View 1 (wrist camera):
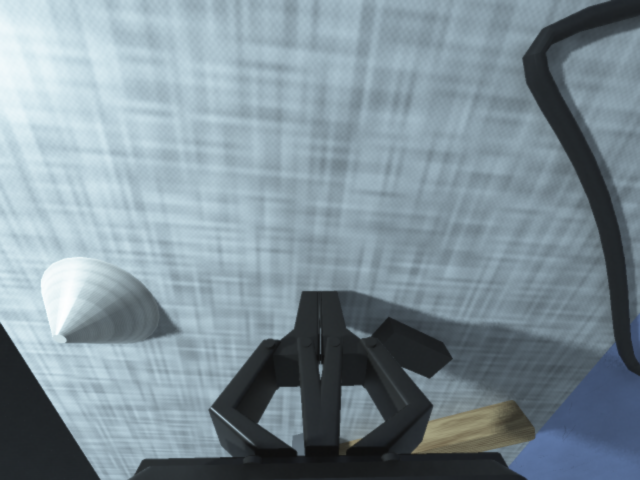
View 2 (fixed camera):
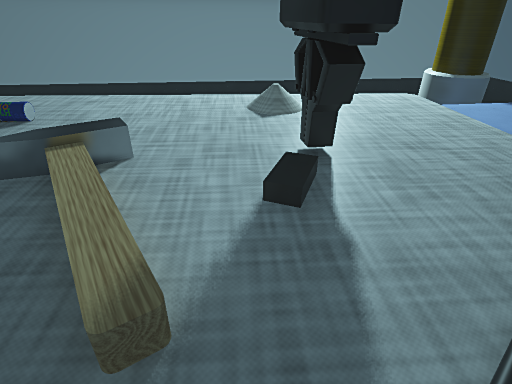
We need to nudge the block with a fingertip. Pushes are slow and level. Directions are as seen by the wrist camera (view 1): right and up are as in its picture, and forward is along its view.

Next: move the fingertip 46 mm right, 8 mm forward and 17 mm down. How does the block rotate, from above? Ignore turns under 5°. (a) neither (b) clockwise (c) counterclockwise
b

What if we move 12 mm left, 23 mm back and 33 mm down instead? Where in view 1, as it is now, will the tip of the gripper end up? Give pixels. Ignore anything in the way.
[293, 386]
